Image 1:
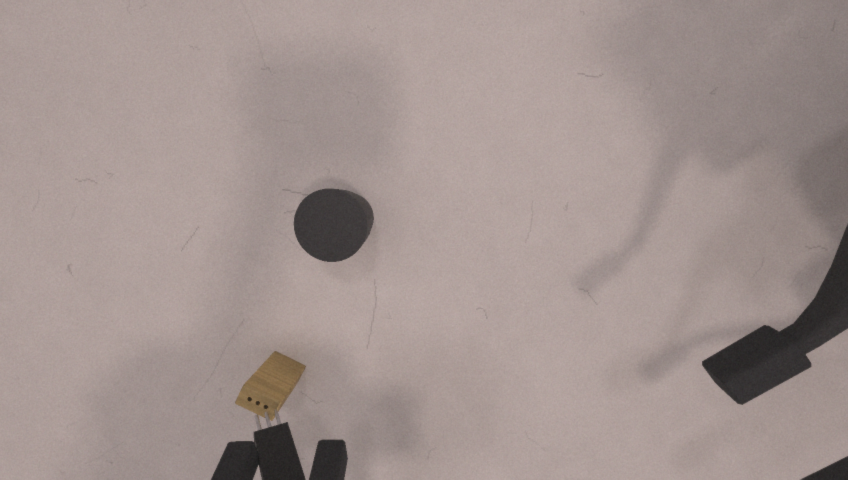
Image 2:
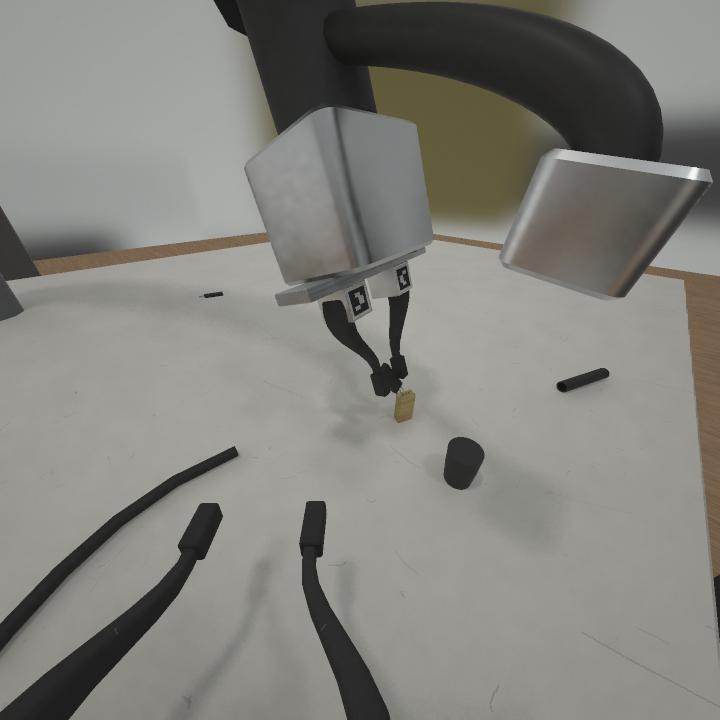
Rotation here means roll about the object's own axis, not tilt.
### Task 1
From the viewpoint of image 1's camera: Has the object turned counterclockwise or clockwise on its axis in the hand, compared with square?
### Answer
Clockwise
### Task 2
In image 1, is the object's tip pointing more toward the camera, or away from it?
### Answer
Away
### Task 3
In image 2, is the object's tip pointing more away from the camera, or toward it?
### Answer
Away
